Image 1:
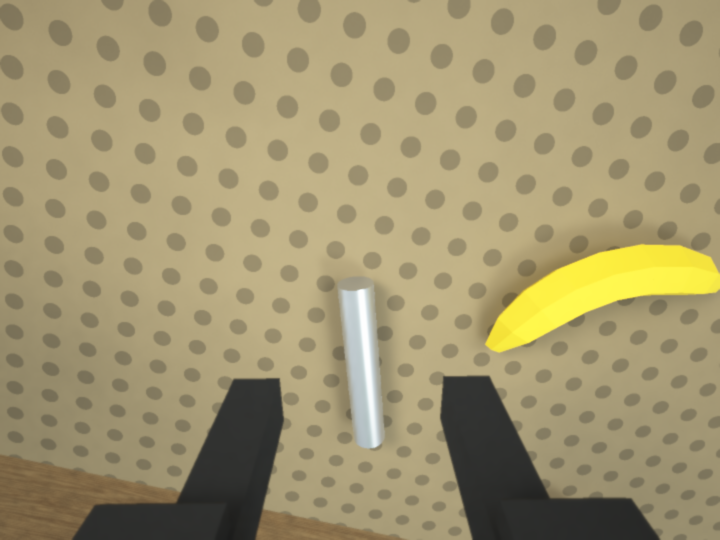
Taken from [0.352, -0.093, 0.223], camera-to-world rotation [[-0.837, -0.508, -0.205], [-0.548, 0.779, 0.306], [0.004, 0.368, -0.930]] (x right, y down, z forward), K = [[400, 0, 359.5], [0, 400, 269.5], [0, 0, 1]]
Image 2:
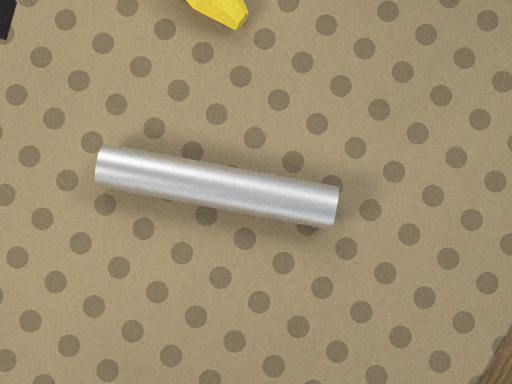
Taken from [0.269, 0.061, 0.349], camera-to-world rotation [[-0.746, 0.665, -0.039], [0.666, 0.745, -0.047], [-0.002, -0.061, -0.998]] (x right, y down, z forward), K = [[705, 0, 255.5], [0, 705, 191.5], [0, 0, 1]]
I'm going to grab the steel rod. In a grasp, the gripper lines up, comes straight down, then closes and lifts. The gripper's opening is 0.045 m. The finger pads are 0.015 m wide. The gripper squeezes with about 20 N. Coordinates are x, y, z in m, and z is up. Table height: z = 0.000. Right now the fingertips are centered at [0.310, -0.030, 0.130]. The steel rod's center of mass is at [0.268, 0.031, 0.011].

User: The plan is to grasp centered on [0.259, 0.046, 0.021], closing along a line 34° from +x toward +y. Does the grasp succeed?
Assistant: No
